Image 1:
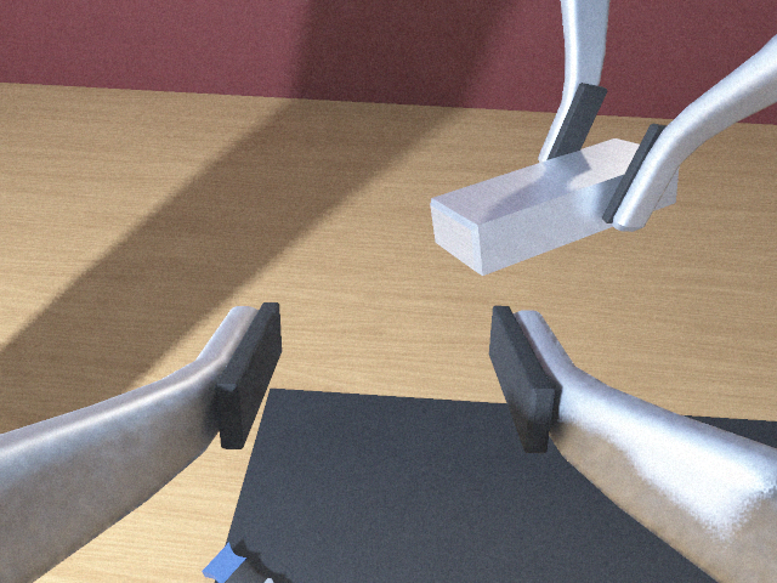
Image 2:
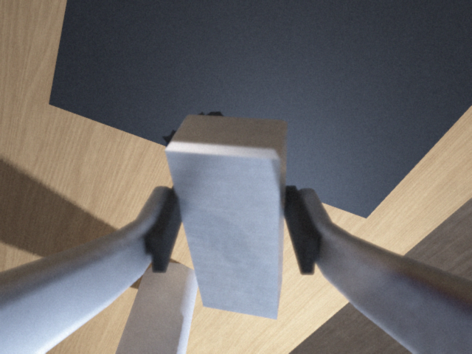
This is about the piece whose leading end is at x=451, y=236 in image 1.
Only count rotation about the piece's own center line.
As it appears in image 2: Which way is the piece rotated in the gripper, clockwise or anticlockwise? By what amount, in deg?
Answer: 12.3° clockwise
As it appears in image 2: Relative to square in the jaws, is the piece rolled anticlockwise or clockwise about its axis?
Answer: Clockwise
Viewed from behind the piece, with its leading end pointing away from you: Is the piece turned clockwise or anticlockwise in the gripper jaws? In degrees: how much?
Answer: 12.3° clockwise
